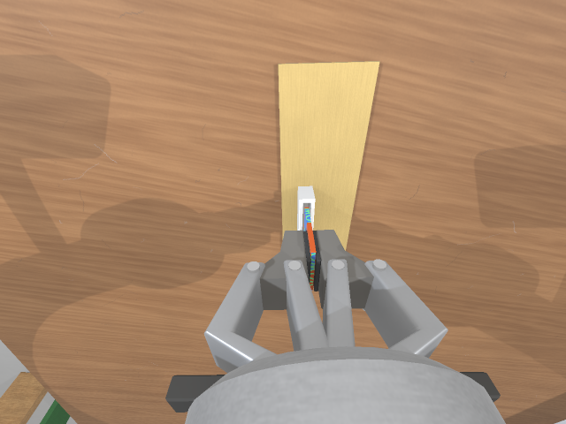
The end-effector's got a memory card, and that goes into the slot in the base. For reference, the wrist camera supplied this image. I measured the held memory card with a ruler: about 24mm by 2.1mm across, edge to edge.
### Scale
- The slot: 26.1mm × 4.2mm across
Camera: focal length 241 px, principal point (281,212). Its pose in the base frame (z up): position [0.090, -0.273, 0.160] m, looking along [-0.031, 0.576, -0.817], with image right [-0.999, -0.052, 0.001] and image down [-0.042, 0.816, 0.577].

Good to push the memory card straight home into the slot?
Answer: Yes. It's lined up and straight, so guide it straight in.
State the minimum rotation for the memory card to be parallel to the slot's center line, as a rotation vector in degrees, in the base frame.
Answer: [0, 0, 0]
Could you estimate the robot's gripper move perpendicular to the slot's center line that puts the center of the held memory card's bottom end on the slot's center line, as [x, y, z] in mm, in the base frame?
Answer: [-0.3, -0.5, 0.0]
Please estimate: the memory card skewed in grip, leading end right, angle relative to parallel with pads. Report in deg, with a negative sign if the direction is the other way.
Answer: 0
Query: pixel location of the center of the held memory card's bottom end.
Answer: (305,225)
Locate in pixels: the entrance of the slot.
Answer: (306,223)
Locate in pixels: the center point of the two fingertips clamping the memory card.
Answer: (308,246)
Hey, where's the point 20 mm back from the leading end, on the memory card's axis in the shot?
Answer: (309,252)
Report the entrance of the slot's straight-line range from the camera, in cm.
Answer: 13.0 cm
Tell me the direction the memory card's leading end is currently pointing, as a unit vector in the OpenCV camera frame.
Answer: [0.00, -0.57, 0.82]
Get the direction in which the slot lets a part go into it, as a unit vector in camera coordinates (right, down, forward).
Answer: [0.00, -0.58, 0.82]
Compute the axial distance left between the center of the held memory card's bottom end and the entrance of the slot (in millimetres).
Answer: 2
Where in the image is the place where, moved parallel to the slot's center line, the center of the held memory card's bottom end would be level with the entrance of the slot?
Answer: (305,223)
